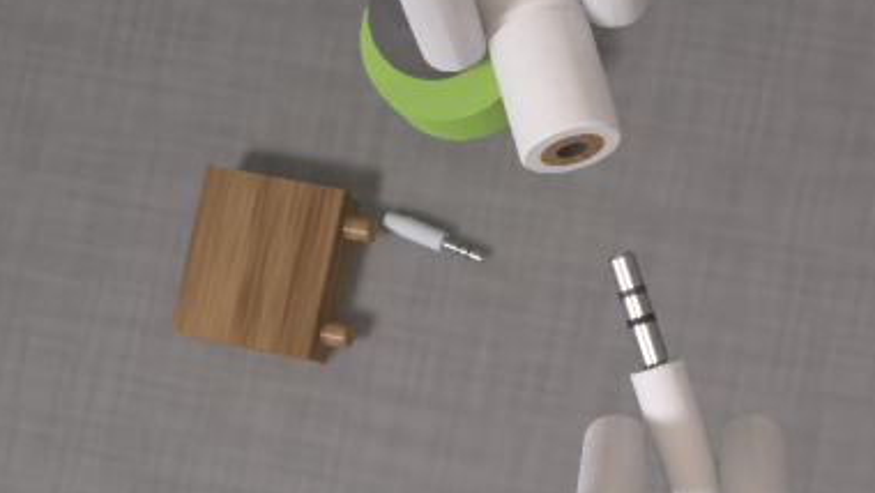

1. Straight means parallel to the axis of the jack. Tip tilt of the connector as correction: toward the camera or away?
As correction, the tip should be tilted 17° away from the camera.
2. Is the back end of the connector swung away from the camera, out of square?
Yes
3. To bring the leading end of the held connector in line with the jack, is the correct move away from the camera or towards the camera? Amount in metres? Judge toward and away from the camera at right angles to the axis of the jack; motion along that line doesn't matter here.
Towards, 0.001 m
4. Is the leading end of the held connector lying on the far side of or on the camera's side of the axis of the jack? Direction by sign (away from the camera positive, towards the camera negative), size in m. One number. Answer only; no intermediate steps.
0.001
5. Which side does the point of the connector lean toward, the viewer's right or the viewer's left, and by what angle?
The viewer's left, 2°
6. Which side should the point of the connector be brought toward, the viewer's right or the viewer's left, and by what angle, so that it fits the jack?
The viewer's right, 2°
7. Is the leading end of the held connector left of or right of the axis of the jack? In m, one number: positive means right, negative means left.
0.002
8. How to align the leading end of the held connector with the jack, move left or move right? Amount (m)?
Left, 0.002 m
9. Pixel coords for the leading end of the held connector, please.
[619, 254]
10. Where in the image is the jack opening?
[572, 150]
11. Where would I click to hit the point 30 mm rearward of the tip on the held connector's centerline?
[697, 490]
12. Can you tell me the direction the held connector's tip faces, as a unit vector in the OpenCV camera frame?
[-0.31, -0.94, -0.14]
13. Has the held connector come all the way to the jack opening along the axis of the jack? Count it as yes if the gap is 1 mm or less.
No
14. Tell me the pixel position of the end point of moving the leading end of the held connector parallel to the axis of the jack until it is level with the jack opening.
[588, 148]
